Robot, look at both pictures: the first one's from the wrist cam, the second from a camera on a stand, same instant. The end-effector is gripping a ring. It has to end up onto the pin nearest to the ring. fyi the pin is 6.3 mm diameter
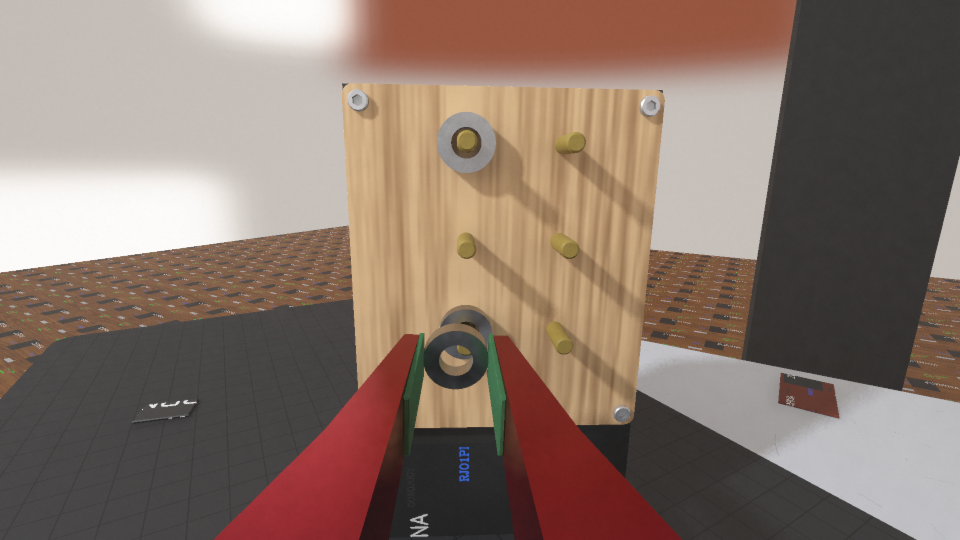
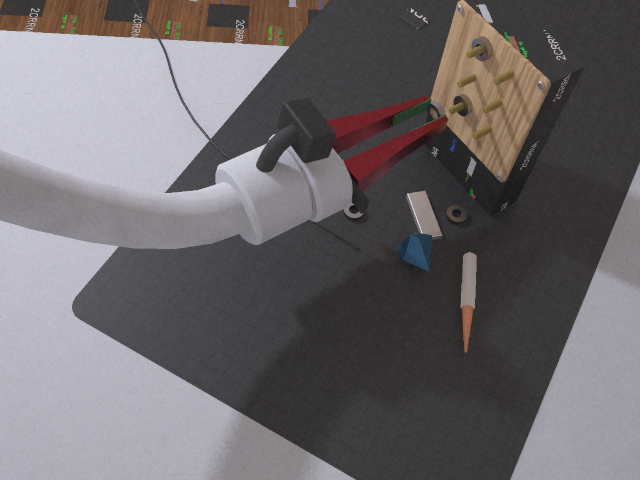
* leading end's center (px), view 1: (456, 351)
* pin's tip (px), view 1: (466, 347)
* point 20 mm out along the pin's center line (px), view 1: (467, 374)
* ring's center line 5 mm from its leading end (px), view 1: (456, 359)
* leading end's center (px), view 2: (438, 111)
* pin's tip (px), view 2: (450, 111)
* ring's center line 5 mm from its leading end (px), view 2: (434, 113)
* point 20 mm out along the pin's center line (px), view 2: (432, 119)
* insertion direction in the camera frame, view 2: [0.83, -0.44, 0.35]
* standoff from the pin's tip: 11.6 mm
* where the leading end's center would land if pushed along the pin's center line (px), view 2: (448, 106)
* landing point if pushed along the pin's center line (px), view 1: (456, 338)
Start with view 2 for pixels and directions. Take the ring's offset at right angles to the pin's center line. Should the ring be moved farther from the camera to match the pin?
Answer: Yes
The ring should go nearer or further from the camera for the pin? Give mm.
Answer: Further, 1.3 mm.
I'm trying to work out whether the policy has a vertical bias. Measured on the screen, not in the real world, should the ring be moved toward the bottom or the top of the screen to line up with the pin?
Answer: Bottom
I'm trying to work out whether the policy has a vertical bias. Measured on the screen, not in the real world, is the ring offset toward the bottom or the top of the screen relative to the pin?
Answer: Top
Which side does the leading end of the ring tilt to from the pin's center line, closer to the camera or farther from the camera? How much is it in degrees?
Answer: closer, 3°
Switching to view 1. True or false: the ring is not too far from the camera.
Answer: True
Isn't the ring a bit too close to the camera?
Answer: Yes
